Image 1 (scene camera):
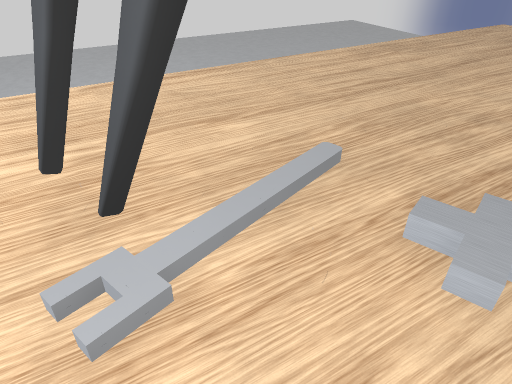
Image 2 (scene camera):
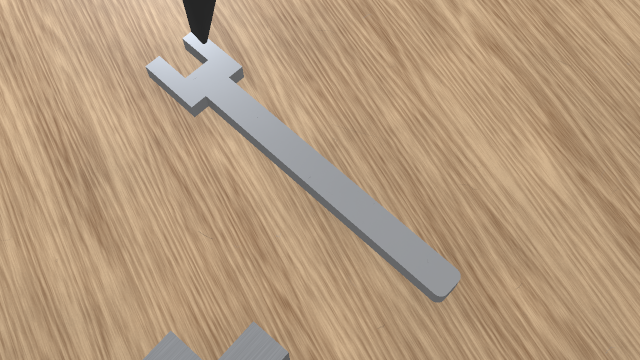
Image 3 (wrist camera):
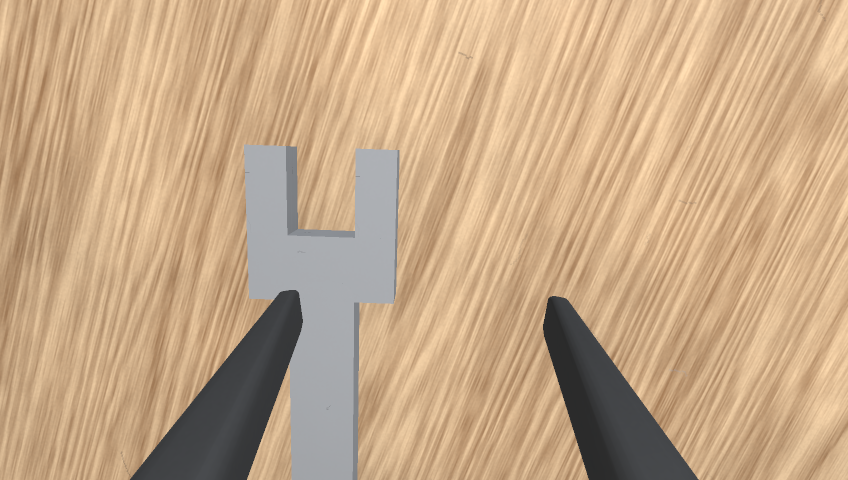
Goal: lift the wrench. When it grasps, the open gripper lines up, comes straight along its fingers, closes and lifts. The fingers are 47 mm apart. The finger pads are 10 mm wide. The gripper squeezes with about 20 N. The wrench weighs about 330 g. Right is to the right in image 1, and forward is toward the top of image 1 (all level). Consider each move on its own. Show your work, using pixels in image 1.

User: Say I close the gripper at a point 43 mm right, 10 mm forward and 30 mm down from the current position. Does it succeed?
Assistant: Open fingertips: (157, 213) and (219, 252)
Their height above the table: 14 mm
Way in: clear.
Between the pads: nothing. They close 2 mm short of it.
Answer: No

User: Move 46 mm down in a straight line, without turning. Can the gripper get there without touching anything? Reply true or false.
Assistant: Path of the gripper's tip: (78, 192) to (100, 268)
Height above the table: 44 mm to -2 mm
After 33 mm, a finger hits the wrench at (131, 268).
Answer: false

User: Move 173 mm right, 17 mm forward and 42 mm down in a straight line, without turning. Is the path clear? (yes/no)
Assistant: Path of the gripper's tip: (78, 192) to (430, 244)
Height above the table: 44 mm to 1 mm
After 157 mm, a finger hits the cross-shaped steel block at (461, 241).
Answer: no

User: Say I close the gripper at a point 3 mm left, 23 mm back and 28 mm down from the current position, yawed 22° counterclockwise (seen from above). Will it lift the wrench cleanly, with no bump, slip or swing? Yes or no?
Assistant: Open fingertips: (22, 263) and (113, 289)
Their height above the table: 16 mm
Way in: clear.
Between the pads: nothing. They close 4 mm short of it.
Answer: No

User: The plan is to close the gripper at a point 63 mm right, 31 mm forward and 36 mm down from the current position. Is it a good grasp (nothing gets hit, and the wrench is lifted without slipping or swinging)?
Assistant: Open fingertips: (198, 200) and (259, 233)
Their height above the table: 8 mm
Way in: clear.
The fingers overlap it by 4 mm from their tips.
Width at the pads: 17 mm
Once gripped, the pads press on it head-on.
Weight: about 330 g
Center of mass: (227, 219)
The pads can hold that.
Answer: Yes

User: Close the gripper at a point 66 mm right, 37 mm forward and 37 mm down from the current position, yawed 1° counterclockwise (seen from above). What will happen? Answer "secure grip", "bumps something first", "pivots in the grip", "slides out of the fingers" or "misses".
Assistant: Open fingertips: (205, 197) and (266, 229)
Their height above the table: 6 mm
Way in: clear.
The fingers overlap it by 6 mm from their tips.
Width at the pads: 17 mm
Once gripped, the pads press on it head-on.
Weight: about 330 g
Center of mass: (227, 219)
The pads can hold that.
Answer: secure grip

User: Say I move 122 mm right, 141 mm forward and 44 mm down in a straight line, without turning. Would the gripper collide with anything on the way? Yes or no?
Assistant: Path of the gripper's tip: (78, 192) to (308, 142)
Height above the table: 44 mm to 0 mm
After 141 mm, a finger hits the wrench at (302, 161).
Answer: Yes
